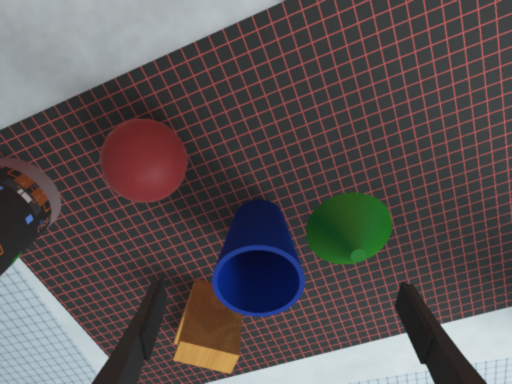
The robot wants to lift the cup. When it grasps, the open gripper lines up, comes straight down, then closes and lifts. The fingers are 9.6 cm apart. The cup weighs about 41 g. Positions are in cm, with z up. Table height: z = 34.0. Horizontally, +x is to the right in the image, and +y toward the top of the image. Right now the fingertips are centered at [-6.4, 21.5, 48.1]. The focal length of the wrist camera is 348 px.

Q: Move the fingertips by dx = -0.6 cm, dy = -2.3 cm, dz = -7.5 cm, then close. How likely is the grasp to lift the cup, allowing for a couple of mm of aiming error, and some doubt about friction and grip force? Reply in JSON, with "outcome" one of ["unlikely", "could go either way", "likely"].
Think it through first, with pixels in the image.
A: Open fingertips: [189, 234] and [340, 236]
Their height above the table: 6.7 cm
Way in: clear.
The fingers overlap it by 0.8 cm from their tips.
They only catch its edge, so the first finger pushes it aside.
Answer: {"outcome": "unlikely"}

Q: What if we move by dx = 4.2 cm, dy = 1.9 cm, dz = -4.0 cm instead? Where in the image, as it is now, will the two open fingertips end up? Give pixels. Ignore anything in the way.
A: [266, 203] and [462, 206]

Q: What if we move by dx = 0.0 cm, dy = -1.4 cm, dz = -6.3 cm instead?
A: [194, 232] and [355, 234]

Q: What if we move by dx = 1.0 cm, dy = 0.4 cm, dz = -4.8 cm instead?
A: [204, 220] and [386, 223]

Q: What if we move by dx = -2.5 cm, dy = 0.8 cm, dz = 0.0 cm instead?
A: [103, 275] and [339, 278]

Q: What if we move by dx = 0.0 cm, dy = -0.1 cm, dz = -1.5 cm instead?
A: [174, 268] and [385, 271]

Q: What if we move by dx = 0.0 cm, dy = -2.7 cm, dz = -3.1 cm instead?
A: [186, 286] and [367, 288]
